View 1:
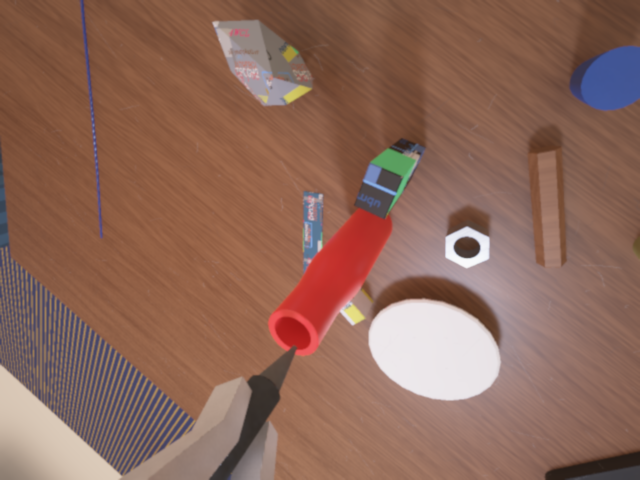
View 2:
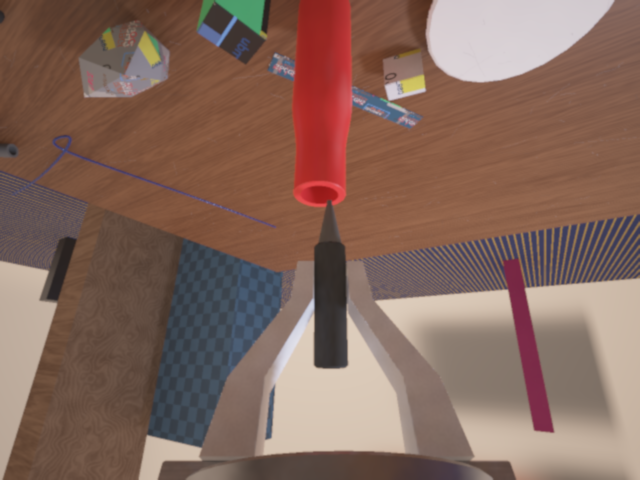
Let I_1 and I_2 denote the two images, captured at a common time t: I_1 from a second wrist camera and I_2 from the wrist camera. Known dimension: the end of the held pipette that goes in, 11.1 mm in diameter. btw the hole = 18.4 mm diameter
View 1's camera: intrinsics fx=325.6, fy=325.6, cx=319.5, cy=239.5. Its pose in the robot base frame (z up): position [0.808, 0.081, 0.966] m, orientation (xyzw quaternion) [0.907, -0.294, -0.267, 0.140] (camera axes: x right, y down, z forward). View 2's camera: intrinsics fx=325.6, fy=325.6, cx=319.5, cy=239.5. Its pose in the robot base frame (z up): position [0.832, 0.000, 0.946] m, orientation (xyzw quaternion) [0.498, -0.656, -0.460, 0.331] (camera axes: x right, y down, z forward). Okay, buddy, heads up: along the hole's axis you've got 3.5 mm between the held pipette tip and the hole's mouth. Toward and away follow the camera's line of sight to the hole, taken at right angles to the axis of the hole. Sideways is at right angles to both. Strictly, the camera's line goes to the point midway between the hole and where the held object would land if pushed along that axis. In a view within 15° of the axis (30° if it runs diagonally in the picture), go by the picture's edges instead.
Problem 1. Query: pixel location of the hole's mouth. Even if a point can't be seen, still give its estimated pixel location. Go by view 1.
(292, 333)

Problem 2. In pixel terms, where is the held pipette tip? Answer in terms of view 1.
(295, 347)

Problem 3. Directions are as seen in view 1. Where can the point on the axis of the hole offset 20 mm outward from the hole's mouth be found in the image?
(268, 366)

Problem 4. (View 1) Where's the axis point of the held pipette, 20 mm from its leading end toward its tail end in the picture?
(269, 383)

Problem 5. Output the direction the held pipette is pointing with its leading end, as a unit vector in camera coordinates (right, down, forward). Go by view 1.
[0.45, -0.45, 0.77]

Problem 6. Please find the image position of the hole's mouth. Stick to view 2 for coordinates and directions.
(319, 195)

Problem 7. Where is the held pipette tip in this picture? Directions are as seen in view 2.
(329, 200)

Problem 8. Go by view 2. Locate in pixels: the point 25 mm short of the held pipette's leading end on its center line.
(329, 251)

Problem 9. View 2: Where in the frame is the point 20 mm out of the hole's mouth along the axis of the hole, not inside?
(318, 233)

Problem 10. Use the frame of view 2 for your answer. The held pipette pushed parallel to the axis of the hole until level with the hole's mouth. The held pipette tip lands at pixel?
(329, 194)

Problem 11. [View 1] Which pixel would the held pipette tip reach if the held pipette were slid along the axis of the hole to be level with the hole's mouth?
(298, 342)

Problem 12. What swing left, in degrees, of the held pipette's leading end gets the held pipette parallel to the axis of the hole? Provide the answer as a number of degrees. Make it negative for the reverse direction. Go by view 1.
1

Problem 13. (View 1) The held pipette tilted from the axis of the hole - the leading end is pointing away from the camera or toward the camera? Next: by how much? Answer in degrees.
4° toward

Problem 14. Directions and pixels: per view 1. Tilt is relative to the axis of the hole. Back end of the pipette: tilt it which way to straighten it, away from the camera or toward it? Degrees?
Toward the camera, 4°

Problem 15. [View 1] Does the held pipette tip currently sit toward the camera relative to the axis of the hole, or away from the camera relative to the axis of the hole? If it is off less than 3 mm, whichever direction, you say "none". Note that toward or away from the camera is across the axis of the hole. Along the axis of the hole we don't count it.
none

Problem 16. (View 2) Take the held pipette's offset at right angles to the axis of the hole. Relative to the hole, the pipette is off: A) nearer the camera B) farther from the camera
A

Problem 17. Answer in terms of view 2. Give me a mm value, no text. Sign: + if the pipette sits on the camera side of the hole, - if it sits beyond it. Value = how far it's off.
1.1
